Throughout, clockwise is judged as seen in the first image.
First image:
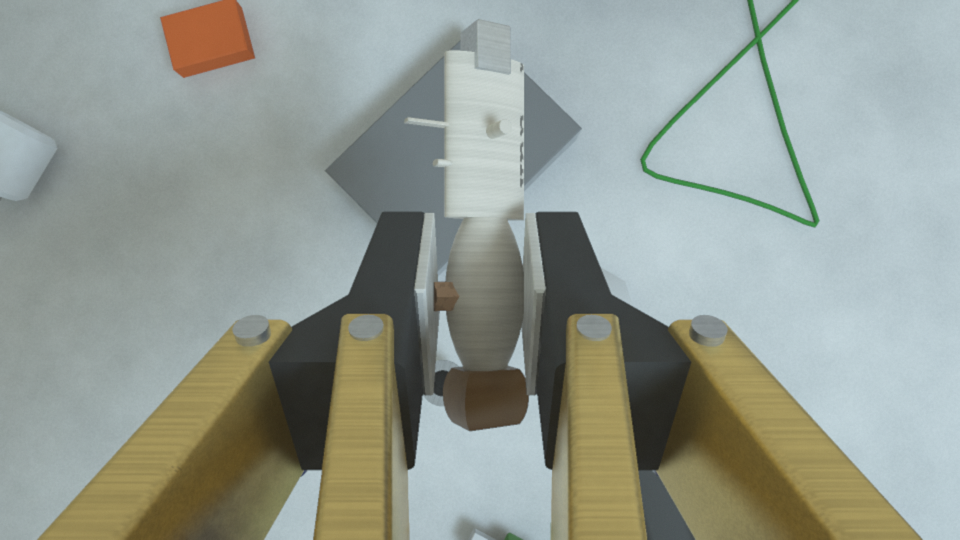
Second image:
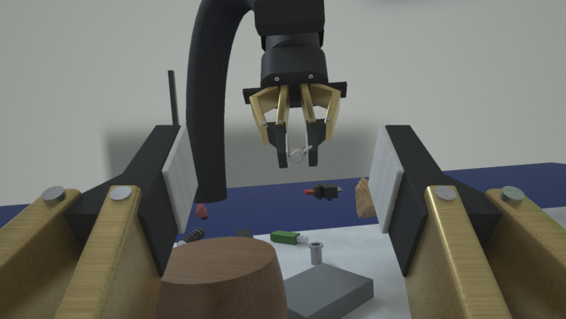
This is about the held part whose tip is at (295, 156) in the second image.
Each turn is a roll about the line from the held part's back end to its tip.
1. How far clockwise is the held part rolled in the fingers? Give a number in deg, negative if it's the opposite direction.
+28.1
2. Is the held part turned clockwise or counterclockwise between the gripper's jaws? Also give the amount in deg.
Clockwise, 28.1°
